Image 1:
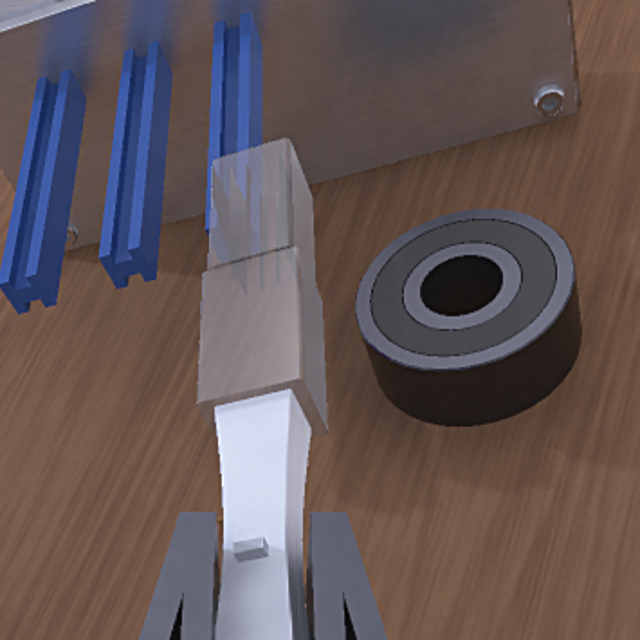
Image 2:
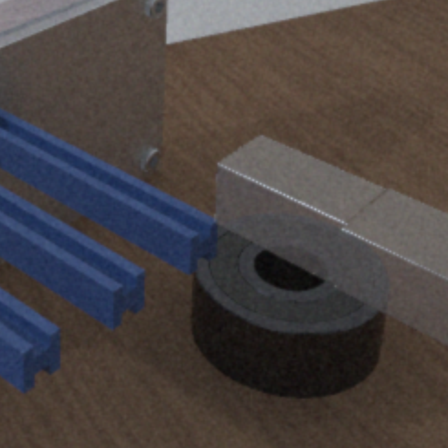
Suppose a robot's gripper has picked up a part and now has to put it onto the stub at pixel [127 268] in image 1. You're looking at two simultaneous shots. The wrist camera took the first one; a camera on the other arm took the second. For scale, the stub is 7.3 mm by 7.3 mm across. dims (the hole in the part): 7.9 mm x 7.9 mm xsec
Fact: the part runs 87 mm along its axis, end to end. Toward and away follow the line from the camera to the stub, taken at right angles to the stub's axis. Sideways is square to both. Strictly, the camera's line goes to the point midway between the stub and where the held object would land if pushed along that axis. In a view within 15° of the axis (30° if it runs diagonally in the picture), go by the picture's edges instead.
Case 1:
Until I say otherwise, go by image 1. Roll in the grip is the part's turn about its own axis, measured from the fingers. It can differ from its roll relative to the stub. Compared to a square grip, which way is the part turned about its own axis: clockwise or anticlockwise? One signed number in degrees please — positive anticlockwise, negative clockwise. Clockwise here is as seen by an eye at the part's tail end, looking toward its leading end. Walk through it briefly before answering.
Across its leading end, its midline runs from (225, 191) to (301, 168)
Square in the fingers, that would run from (222, 180) to (303, 180)
So it's rolled about 20° anticlockwise
=> 20

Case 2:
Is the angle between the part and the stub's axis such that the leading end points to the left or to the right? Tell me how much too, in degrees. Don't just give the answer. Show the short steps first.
Leading end at (263, 180)
50 mm back along its center line: (263, 432)
If it were straight, that would be at (263, 432)
The difference has a component of 0.0 px to the right
At about 7.78 px/mm, that's 0.0 / 7.78 = 0.0 mm
Its tail end leans asin(0.0 / 50) = 0° that way
=> 0°

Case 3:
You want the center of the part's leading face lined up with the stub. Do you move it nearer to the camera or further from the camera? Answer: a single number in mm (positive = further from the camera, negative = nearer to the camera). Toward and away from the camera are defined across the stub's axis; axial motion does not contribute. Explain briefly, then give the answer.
Image 1: leading end at (263, 180), stub at (127, 268)
Image 2: leading end at (237, 178), stub at (129, 300)
Let g be the gap along the axis, d the offset away from image 1's camera, and s the offset to the right in image 1
s ≈ 20.9 mm
In image 1 it looks -15.8 mm out along the axis: 0.68 g + 0.73 d - 0.06 s = -15.8
In image 2 it looks -26.6 mm across the axis (down is positive): 0.92 d - 0.39 s = -26.6
Solving: g = 0.1 mm, d = -20.1 mm
=> 20.1

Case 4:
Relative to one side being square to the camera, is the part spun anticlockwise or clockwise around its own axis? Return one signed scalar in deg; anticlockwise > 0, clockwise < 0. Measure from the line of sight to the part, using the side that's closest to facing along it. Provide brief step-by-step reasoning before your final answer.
Across its leading end, its midline runs from (225, 191) to (301, 168)
Square to the camera, that would run from (222, 180) to (303, 180)
So it's rolled about 20° anticlockwise
=> 20

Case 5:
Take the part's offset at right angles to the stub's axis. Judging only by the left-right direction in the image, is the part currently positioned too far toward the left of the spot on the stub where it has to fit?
No

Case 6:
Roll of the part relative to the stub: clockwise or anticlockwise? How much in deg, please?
Anticlockwise, 1°
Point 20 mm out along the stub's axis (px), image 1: (119, 356)
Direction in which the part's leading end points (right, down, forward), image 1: [0.00, -0.83, 0.56]
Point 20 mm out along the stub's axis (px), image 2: (233, 364)
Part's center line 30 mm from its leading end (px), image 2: (400, 255)
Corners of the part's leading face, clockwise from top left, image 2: (216, 162), (261, 132), (257, 193), (213, 225)
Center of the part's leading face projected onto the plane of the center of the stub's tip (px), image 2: (237, 178)
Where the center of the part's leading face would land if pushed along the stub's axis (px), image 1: (263, 179)
